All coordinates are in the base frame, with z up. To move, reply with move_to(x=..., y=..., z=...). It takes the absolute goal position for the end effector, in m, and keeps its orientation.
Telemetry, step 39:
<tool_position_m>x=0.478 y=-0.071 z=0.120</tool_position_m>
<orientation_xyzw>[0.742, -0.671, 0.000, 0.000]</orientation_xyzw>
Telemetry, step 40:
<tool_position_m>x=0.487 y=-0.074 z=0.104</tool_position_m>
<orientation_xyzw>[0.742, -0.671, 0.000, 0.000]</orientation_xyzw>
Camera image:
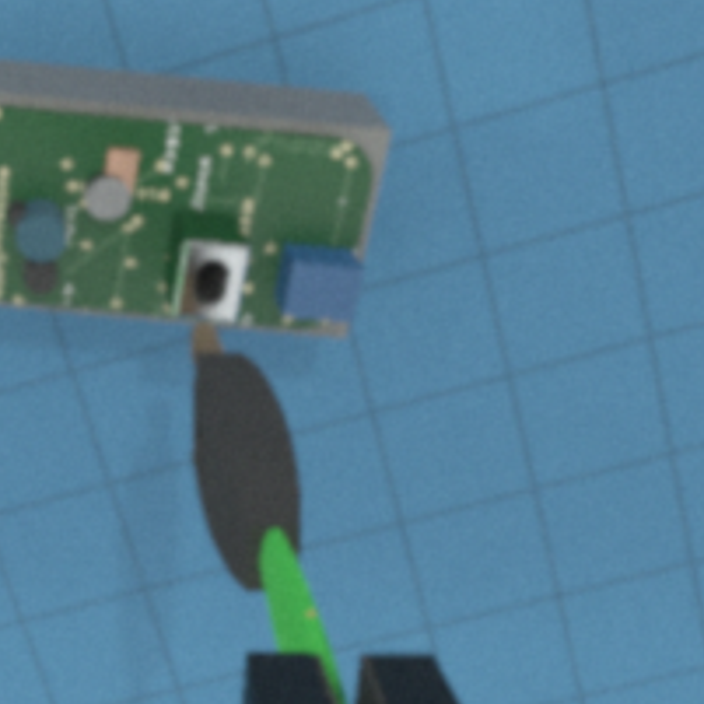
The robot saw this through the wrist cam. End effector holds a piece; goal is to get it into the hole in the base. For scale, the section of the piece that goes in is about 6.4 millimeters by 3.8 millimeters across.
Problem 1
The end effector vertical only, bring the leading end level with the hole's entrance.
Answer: move_to(x=0.487, y=-0.074, z=0.102)

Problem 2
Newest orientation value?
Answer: [0.742, -0.671, 0.000, 0.000]

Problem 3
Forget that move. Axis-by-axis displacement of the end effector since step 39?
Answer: x=0.009 y=-0.003 z=-0.016
